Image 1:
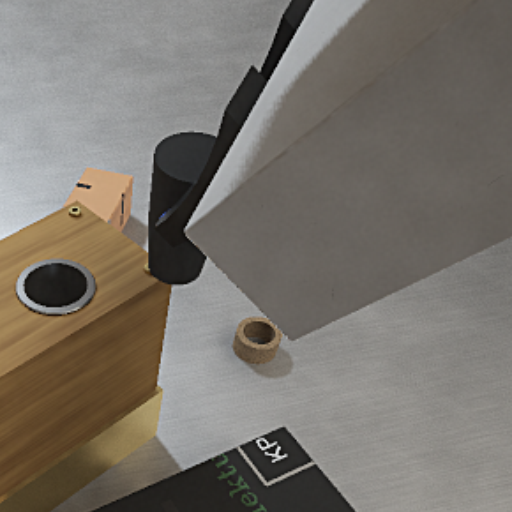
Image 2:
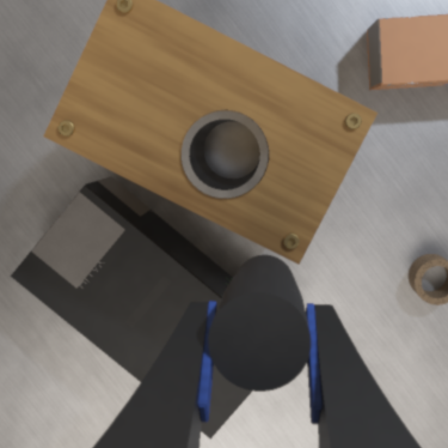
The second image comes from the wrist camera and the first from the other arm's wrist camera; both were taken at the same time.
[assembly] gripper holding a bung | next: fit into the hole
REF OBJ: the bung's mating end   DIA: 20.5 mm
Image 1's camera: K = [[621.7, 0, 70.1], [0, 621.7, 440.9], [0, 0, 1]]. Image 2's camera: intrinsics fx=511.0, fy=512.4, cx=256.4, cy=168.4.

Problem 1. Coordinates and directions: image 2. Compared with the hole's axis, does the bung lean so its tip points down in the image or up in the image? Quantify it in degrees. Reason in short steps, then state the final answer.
Tip at (264, 283)
30 mm back along its center line: (260, 328)
If it were straight, that would be at (265, 323)
The difference has a component of 5.1 px down in the image
At about 4.37 px/mm, that's 5.1 / 4.37 = 1.2 mm
Its back end leans asin(1.2 / 30) = 2° that way, so its tip points up in the image
So: 2° up
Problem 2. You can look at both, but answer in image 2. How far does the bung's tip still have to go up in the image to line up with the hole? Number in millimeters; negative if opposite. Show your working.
Tip at (264, 283), hole at (224, 154)
Gap along the axis ≈ 10.1 mm
Pushed straight in, it lands at (264, 273)
Its miss has a component of 118.5 px down in the image
Scale that way ≈ 3.32 px/mm
Offset = 118.5 / 3.32 = 35.7 mm
So: +35.7
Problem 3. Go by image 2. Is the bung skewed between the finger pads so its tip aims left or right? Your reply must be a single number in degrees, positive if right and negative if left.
+2
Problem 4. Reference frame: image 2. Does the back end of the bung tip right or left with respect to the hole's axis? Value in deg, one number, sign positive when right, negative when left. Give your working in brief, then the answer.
Tip at (264, 283)
30 mm back along its center line: (260, 328)
If it were straight, that would be at (265, 323)
The difference has a component of 4.3 px left
At about 4.47 px/mm, that's 4.3 / 4.47 = 1.0 mm
Its back end leans asin(1.0 / 30) = 2° that way, so its tip points right
So: -2
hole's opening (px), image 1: (55, 284)
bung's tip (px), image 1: (174, 266)
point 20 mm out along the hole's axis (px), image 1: (53, 233)
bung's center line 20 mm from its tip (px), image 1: (185, 212)
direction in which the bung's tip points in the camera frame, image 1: [0.00, 0.52, 0.85]
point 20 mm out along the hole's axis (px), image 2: (218, 158)
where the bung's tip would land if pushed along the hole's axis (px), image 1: (171, 290)
